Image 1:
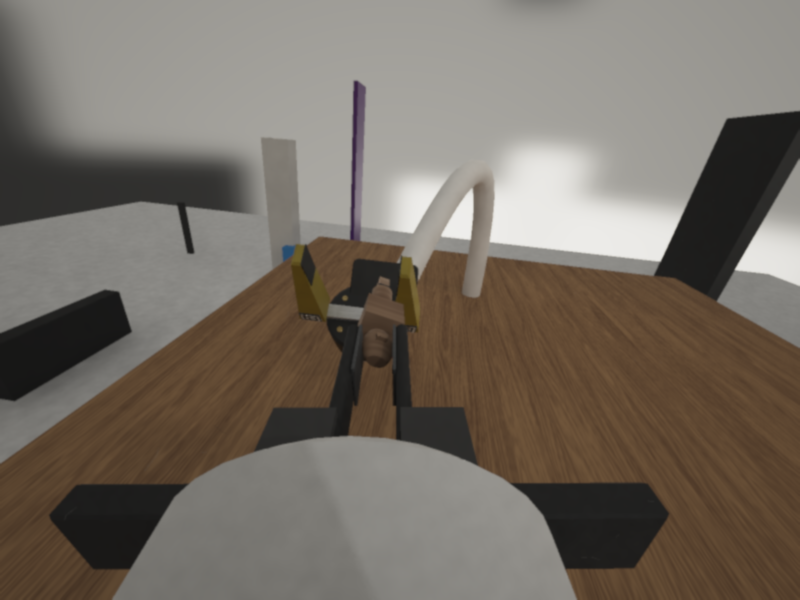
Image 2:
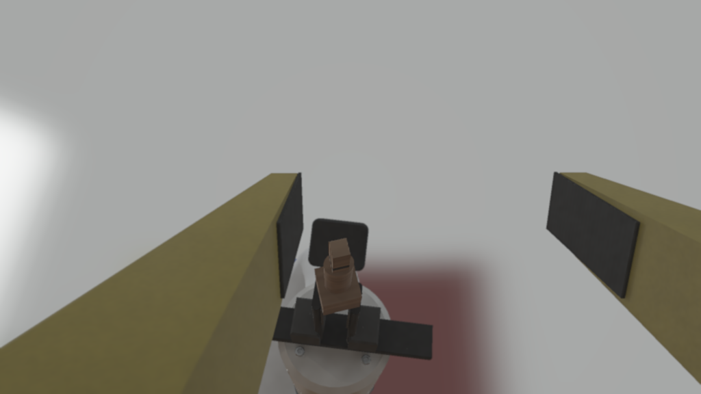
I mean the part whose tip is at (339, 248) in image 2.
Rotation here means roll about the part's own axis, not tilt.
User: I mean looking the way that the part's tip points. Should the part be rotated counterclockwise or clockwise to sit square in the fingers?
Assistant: Counterclockwise
